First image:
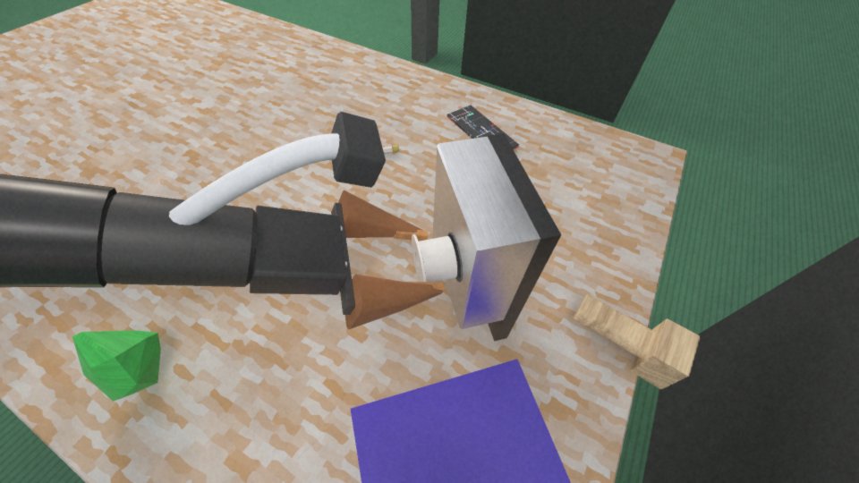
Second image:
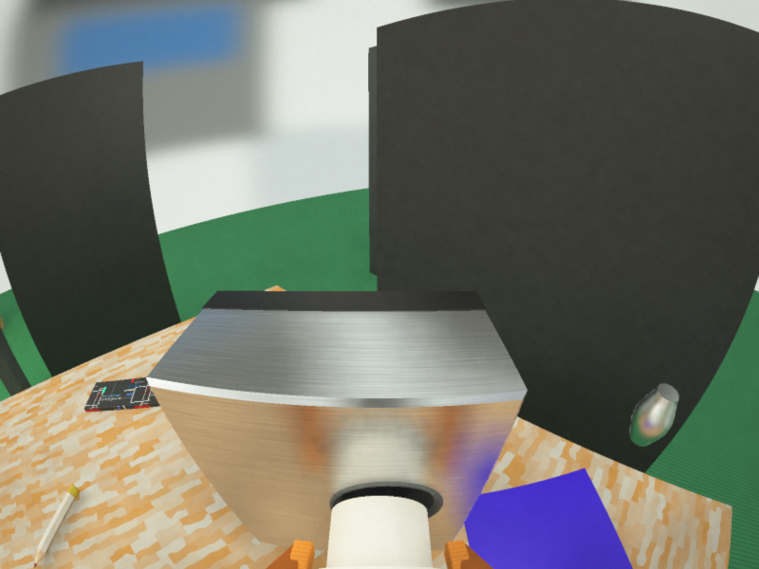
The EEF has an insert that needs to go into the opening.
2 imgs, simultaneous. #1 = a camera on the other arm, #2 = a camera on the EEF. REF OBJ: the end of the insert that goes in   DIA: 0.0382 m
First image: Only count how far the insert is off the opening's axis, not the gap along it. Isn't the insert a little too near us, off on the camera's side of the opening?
No
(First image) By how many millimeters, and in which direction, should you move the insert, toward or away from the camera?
3.9 mm toward the camera
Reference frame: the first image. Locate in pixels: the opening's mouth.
(453, 257)
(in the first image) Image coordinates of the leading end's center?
(451, 256)
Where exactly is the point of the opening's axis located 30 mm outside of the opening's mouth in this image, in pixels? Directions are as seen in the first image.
(421, 263)
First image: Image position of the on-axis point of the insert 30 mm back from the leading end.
(418, 263)
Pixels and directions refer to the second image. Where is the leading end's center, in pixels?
(379, 515)
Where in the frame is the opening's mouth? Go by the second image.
(386, 509)
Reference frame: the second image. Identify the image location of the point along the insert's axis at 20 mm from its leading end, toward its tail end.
(379, 559)
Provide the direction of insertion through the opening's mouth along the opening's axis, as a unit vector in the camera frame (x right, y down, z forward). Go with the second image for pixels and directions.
[0.00, -0.43, 0.90]
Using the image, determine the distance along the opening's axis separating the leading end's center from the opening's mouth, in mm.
1.6 mm
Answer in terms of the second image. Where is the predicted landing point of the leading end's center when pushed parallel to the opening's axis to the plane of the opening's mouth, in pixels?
(379, 511)
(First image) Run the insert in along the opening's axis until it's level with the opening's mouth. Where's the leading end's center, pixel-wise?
(452, 256)
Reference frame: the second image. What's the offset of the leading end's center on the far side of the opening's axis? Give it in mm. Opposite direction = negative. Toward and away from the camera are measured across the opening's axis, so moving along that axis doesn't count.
2.8
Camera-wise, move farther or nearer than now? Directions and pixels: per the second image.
Nearer
